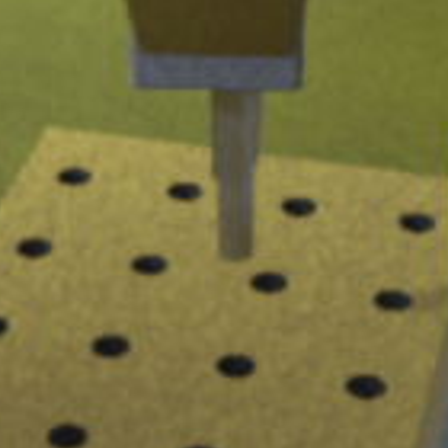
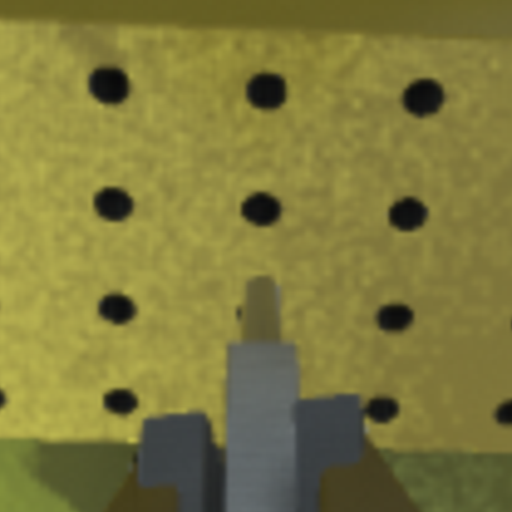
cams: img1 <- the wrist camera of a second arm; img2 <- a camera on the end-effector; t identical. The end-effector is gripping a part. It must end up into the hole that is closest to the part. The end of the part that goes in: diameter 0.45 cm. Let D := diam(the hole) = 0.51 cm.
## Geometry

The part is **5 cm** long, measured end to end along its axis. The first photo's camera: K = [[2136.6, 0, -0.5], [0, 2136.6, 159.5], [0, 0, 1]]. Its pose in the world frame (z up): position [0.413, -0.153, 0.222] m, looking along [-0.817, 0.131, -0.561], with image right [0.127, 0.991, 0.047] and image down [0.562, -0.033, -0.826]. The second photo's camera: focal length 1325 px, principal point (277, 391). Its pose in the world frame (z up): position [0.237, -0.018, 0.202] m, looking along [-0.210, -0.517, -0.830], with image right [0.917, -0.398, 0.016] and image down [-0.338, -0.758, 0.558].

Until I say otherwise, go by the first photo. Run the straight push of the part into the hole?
Yes. It's lined up and straight, so guide it straight in.
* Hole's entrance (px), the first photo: (235, 366)
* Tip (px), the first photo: (236, 252)
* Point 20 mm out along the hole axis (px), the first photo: (236, 237)
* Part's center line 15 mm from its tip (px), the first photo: (236, 150)
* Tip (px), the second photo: (261, 290)
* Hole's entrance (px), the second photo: (261, 209)
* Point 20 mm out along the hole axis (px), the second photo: (261, 301)
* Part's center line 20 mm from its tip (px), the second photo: (261, 399)
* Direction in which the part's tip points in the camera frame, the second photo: [-0.01, -0.65, 0.76]
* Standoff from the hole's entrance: 17.7 mm
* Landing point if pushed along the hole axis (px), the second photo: (261, 209)
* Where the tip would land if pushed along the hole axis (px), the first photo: (235, 366)
